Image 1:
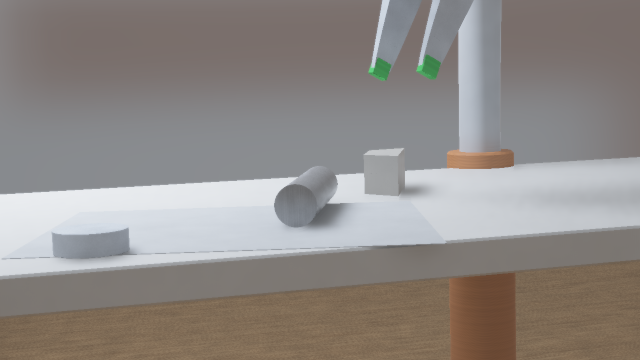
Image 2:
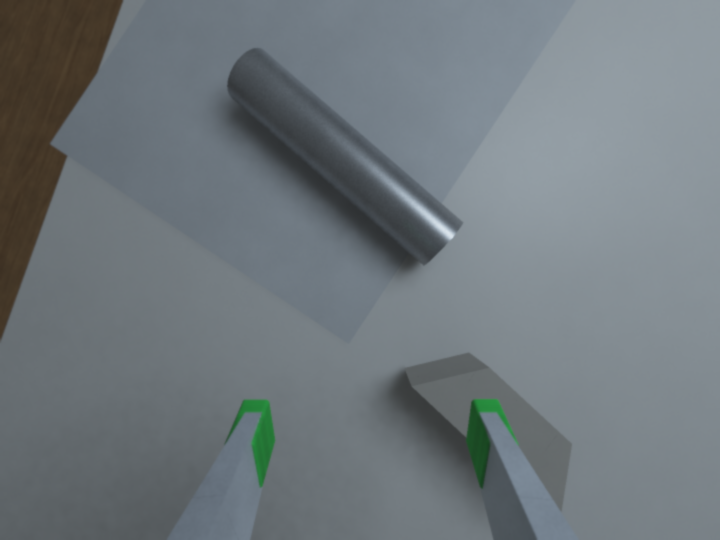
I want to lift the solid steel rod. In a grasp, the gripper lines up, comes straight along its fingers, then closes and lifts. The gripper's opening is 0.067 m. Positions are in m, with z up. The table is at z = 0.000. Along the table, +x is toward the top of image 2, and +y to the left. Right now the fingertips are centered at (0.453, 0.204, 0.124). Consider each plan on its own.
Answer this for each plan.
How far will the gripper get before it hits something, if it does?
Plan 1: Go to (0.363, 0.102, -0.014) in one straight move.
About 0.110 m
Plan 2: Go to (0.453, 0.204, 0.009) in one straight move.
About 0.079 m
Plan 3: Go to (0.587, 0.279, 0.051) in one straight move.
All the way
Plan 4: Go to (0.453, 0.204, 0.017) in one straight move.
About 0.079 m
